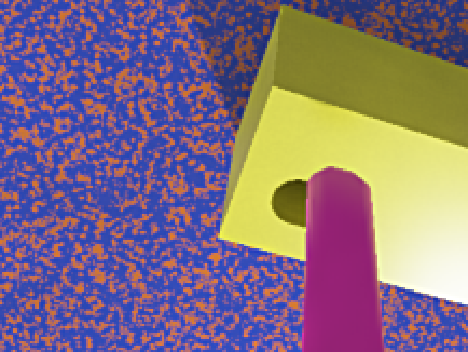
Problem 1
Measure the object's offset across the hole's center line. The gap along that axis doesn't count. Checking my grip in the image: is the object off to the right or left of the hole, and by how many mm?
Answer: Right, 4.8 mm

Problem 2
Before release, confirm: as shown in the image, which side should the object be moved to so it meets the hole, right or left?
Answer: Left

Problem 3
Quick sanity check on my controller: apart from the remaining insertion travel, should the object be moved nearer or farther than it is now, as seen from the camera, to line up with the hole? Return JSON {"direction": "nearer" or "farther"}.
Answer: {"direction": "farther"}

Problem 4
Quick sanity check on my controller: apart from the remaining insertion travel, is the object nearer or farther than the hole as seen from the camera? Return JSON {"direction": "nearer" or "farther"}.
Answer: {"direction": "nearer"}
